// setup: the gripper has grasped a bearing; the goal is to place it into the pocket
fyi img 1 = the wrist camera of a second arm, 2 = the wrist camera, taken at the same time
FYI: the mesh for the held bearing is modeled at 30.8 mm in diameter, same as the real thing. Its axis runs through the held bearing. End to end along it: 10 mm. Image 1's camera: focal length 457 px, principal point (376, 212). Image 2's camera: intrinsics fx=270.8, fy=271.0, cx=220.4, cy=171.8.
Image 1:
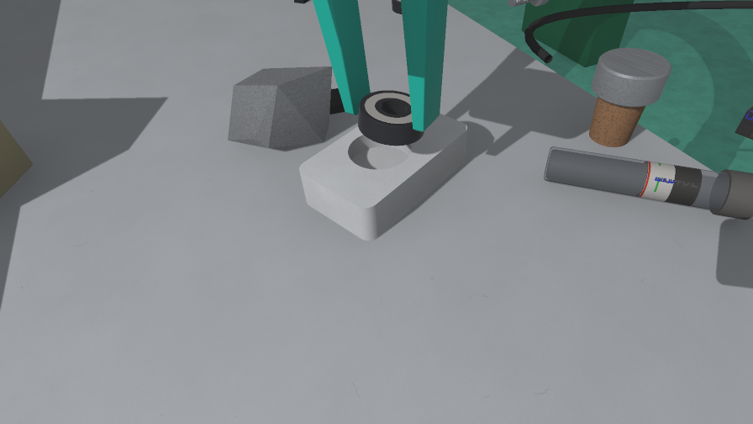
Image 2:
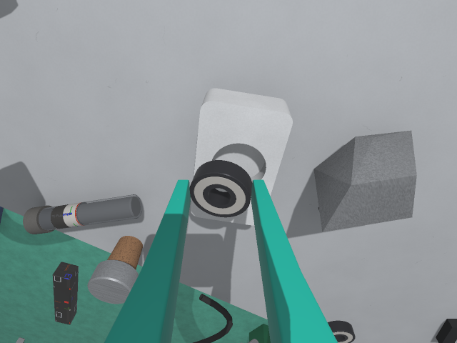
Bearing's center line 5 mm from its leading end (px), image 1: (392, 116)
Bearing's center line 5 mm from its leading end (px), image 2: (221, 190)
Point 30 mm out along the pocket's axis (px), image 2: (237, 202)
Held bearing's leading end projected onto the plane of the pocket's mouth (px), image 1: (392, 154)
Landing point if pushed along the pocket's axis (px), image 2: (224, 166)
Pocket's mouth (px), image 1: (379, 149)

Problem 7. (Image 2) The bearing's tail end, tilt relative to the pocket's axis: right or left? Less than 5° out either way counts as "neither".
Left

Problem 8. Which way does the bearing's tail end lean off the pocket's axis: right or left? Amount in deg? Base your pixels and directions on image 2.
Left, 7°

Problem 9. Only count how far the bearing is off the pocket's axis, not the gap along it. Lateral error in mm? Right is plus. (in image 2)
-7.7 mm

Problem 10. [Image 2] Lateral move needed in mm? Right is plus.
7.7 mm
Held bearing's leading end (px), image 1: (391, 126)
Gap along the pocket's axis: 16.2 mm

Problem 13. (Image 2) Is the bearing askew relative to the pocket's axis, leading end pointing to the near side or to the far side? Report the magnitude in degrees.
Near side, 6°

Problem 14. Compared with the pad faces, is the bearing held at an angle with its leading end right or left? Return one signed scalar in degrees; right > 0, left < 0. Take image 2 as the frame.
11
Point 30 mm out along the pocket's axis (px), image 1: (375, 95)
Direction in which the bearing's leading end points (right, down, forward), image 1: [-0.09, 0.72, 0.69]
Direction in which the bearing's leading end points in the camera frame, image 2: [0.19, -0.63, 0.75]
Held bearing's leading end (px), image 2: (223, 183)
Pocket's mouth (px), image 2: (238, 167)
